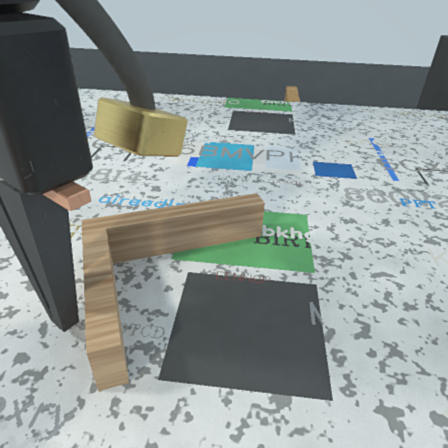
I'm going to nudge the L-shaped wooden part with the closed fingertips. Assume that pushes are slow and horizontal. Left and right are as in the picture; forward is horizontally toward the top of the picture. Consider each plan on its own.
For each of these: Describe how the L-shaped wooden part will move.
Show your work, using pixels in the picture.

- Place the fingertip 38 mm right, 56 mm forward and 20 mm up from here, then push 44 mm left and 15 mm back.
Center of mass: [150, 253]
Path: [142, 241] to [71, 254]
Looking along the push, its line passes 2 mm right of the center of mass.
That leaves almost no lever to turn it.
Answer: It slides along with almost no turn.

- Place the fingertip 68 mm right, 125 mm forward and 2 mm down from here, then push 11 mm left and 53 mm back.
Center of mass: [150, 253]
Path: [192, 214] to [172, 252]
Looking along the push, its line passes 10 mm left of the center of mass.
Pushing on the left turns it clockwise.
Answer: It slides, and turns clockwise by about 15° (seen from above).
